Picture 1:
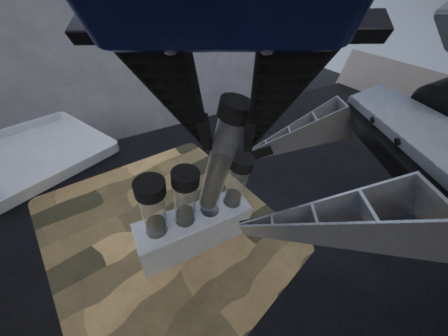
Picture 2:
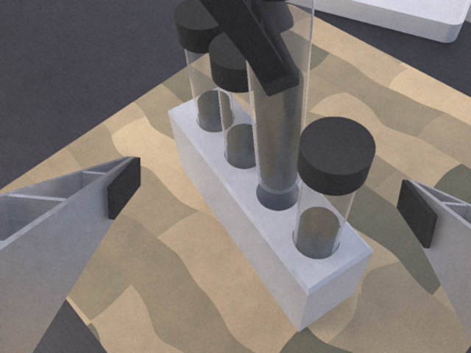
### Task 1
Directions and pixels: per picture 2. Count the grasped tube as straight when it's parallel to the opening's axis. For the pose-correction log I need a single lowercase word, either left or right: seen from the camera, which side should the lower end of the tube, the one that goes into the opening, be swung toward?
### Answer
left
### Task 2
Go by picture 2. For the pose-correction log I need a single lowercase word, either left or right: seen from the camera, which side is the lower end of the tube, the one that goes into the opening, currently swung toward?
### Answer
right
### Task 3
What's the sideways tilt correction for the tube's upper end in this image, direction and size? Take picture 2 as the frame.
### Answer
Right, 2°
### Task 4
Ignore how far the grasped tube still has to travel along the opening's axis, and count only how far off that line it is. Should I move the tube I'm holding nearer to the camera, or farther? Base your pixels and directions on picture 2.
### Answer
I should move it nearer.
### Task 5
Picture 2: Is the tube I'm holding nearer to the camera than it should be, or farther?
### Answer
It's farther than it should be.
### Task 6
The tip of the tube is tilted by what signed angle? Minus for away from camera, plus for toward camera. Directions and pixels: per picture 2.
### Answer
-6°
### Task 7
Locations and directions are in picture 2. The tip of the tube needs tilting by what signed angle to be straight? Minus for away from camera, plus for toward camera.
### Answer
+6°
